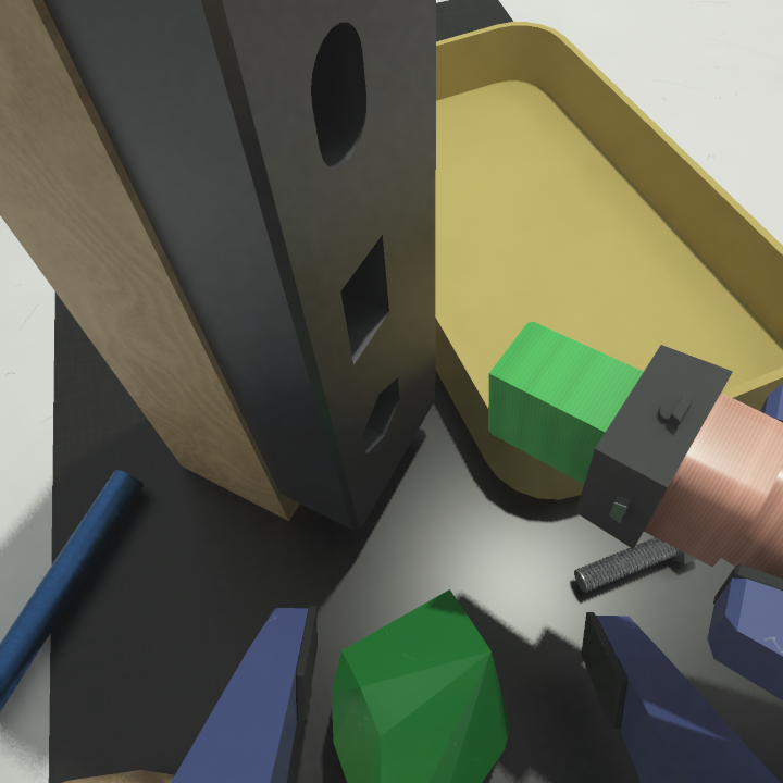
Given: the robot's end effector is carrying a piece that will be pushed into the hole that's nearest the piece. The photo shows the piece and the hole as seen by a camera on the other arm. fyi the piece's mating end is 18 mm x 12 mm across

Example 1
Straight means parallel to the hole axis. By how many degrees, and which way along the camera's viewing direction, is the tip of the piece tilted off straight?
7° away from the camera
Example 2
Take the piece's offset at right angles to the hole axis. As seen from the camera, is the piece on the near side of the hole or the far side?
far
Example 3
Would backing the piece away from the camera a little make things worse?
Yes
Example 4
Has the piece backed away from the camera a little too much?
Yes
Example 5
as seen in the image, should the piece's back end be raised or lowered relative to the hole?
it should be raised.
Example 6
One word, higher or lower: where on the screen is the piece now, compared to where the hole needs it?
lower
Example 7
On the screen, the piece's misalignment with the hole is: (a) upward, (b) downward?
(b) downward
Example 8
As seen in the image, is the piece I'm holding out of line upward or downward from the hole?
downward
